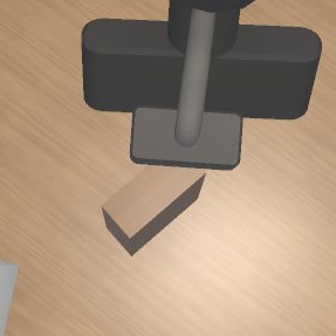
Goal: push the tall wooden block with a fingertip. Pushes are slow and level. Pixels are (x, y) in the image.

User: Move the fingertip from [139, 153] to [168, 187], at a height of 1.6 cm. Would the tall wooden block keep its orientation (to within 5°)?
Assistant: No.
